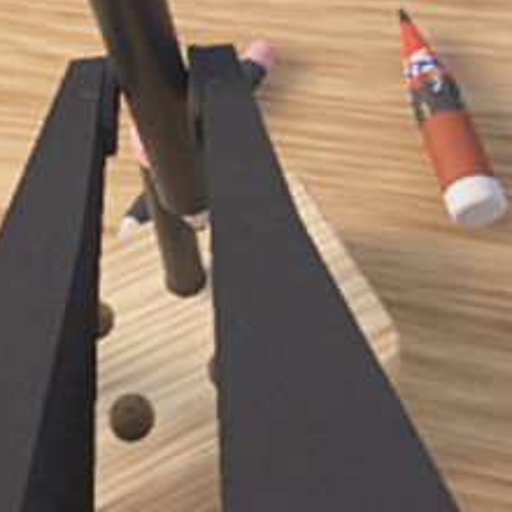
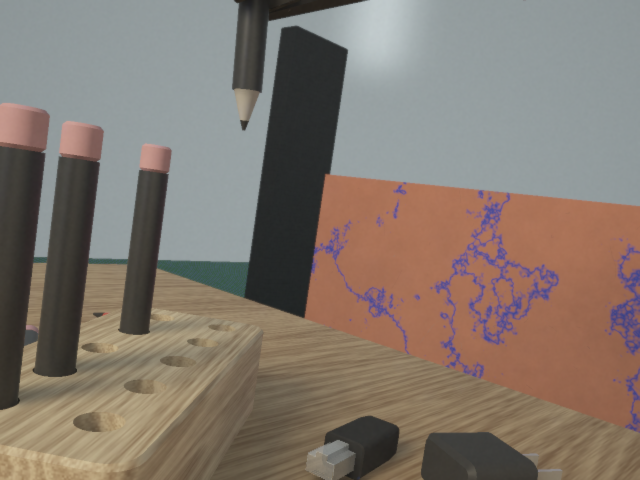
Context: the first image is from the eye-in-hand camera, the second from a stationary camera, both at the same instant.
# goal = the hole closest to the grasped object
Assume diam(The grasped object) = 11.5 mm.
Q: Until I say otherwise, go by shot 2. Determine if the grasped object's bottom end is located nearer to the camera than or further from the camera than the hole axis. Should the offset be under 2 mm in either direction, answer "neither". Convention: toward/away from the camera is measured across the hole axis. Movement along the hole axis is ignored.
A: nearer
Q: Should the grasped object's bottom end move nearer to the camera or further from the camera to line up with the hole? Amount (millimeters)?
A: further, 4.3 mm
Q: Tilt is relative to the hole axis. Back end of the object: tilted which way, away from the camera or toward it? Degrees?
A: Toward the camera, 3°
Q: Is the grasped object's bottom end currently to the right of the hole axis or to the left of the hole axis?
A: right
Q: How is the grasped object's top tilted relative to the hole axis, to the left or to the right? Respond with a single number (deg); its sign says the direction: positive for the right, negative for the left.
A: -3
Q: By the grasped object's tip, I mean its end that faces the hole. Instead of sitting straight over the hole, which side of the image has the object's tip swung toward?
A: Right
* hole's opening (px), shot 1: (230, 369)
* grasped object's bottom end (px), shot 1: (202, 229)
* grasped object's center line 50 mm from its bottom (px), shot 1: (152, 75)
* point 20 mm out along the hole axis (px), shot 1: (225, 337)
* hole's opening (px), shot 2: (202, 342)
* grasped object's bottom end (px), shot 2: (243, 130)
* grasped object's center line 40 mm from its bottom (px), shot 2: (252, 22)
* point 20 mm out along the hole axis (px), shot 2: (209, 293)
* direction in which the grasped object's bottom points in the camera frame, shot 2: [-0.10, 0.99, 0.13]
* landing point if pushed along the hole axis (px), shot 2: (214, 346)
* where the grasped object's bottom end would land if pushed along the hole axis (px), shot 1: (229, 393)
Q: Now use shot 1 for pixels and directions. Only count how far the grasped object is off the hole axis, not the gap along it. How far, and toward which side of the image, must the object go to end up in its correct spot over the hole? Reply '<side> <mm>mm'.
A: right 1.2mm
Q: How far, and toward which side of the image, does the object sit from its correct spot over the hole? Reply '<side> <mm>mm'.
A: left 1.2mm
